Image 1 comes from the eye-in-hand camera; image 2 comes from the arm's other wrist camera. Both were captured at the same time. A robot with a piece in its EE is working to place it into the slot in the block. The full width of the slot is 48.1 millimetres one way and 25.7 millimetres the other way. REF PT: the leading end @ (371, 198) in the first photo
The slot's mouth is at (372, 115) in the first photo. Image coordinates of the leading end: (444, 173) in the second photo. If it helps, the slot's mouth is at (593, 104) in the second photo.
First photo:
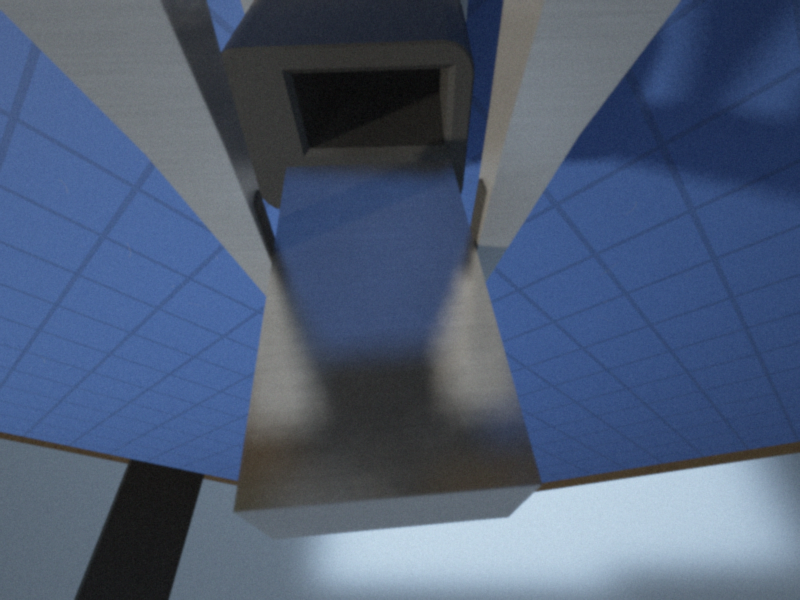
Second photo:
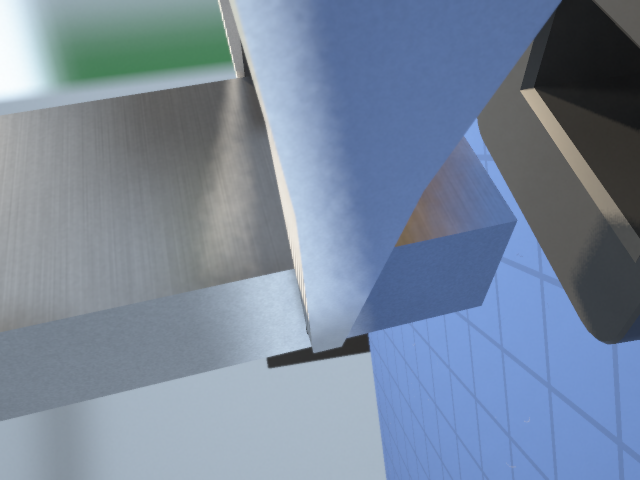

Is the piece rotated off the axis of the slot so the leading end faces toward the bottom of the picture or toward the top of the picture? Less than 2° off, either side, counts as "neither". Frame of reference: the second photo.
up
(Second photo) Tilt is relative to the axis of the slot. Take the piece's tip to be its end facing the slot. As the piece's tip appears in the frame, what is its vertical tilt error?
Tip tilted up
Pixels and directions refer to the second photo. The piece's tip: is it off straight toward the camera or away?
Away, by 5°.
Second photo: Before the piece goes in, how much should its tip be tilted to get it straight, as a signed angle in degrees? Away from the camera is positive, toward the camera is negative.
-5°
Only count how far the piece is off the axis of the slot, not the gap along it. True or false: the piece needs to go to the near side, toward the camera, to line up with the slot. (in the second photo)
True
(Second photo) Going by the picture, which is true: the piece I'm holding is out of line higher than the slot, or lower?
lower
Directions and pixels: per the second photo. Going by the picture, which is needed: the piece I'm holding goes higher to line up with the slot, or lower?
higher
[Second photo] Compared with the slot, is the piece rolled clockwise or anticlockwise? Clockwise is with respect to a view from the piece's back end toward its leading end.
clockwise
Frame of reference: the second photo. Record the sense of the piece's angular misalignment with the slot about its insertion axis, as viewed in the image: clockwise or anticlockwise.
clockwise
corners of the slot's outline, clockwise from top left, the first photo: (289, 76), (449, 71), (444, 148), (308, 151)
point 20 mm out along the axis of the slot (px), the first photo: (369, 150)
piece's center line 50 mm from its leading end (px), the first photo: (380, 331)
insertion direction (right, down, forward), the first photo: [0.02, -0.80, 0.60]
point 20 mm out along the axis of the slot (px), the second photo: (488, 118)
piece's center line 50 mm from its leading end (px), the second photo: (190, 223)
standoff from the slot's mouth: 26.6 mm
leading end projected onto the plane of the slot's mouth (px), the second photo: (572, 155)
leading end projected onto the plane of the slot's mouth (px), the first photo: (375, 149)
